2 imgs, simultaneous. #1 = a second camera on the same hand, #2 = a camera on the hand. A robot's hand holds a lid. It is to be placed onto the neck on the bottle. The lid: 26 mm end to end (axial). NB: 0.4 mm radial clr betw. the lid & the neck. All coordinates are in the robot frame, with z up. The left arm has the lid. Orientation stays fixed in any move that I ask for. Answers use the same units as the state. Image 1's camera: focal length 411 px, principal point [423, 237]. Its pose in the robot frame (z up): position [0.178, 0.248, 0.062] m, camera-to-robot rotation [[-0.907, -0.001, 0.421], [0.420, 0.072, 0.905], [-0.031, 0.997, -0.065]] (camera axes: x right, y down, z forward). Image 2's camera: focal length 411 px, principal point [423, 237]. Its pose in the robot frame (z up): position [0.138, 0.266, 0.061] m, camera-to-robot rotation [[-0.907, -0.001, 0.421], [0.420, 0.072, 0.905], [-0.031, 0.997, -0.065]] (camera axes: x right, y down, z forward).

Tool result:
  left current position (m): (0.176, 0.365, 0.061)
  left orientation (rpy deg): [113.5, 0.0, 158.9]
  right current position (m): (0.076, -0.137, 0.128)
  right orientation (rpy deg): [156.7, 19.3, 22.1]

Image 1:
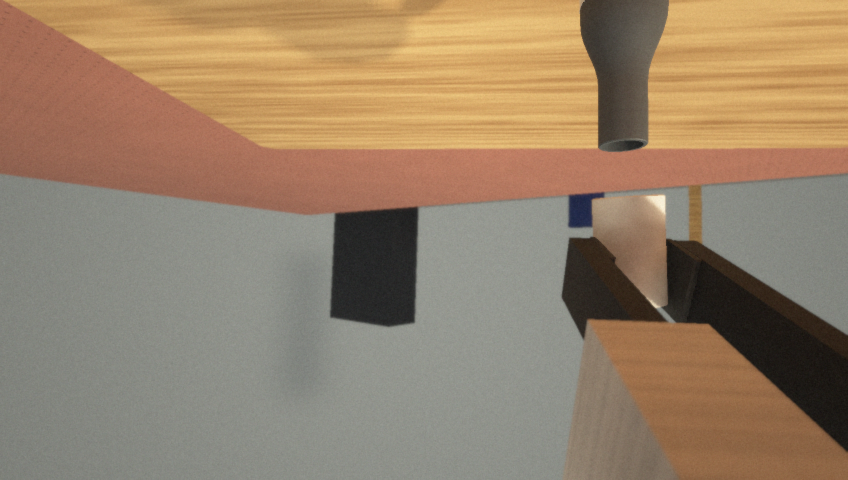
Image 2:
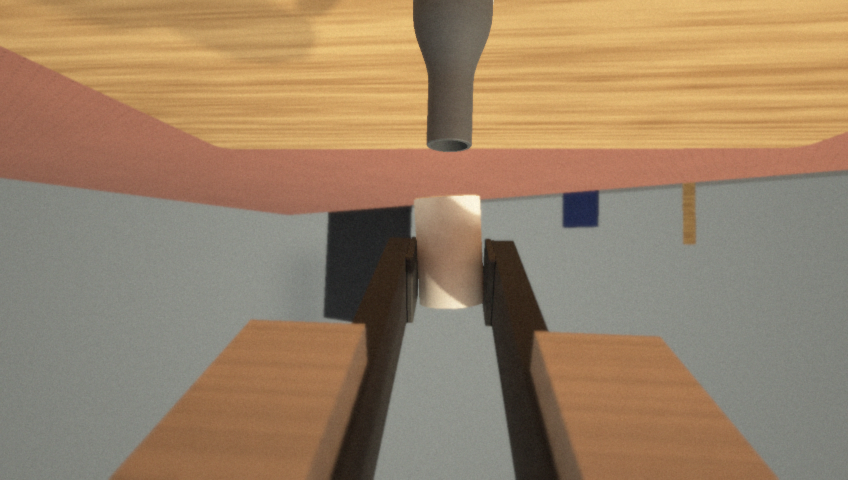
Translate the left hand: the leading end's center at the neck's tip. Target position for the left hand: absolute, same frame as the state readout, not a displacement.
(0.177, 0.368, 0.047)
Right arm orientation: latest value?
[156.7, 19.3, 22.1]
